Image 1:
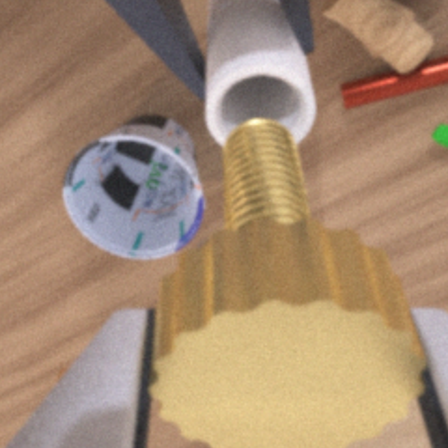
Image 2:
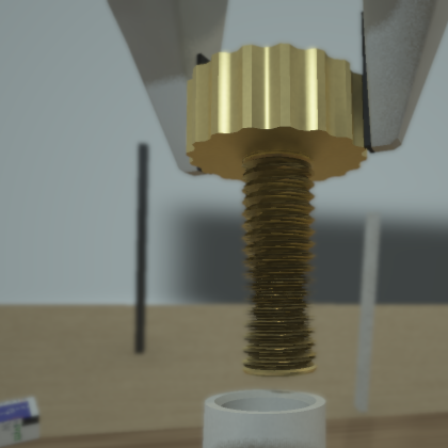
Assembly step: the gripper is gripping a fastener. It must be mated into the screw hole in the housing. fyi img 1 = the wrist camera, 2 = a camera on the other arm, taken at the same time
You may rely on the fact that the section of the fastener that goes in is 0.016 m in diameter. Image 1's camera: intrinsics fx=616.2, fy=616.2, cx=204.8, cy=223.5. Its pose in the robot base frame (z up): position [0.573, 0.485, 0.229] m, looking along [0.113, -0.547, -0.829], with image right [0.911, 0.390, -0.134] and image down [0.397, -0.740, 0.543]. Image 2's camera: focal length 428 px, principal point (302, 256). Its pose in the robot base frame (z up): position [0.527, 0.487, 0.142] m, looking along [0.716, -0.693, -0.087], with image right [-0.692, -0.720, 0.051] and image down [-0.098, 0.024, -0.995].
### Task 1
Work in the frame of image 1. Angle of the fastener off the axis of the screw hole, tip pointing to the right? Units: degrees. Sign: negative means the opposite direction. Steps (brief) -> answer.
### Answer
Tip at (259, 148)
50 mm back along its center line: (280, 337)
If it were straight, that would be at (276, 345)
The difference has a component of 5.0 px to the right
At about 6.59 px/mm, that's 5.0 / 6.59 = 0.8 mm
Its back end leans asin(0.8 / 50) = 1° that way, so its tip points to the left
Answer: -1
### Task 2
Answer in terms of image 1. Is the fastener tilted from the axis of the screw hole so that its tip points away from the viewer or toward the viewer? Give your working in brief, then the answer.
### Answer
If it were straight, the fastener would be seen about 37° from end-on
It's seen about 35° from end-on
Its back end leans 37 - 35 = 2° toward the viewer, so its tip points away from the viewer
Answer: away
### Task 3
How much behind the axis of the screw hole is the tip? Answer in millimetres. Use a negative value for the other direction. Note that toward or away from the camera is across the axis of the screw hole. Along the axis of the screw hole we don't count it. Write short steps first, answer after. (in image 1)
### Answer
Image 1: tip at (259, 148), screw hole at (260, 113)
Image 2: tip at (279, 370), screw hole at (265, 399)
Let g be the gap along the axis, d the offset away from image 1's camera, and s the offset to the right in image 1
s ≈ -0.9 mm
In image 1 it looks 7.3 mm out along the axis: 0.56 g + 0.83 d = 7.3
In image 2 it looks 5.7 mm out along the axis: 0.98 g + 0.18 d + 0.07 s = 5.7
Solving: g = 4.9 mm, d = 5.5 mm
Answer: 5.5
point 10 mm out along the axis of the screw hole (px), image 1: (263, 141)
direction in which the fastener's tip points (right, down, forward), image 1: [0.00, -0.66, 0.75]
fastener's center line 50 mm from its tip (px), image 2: (277, 135)
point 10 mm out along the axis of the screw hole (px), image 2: (267, 347)
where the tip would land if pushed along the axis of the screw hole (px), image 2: (279, 394)
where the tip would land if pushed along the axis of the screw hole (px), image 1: (258, 135)
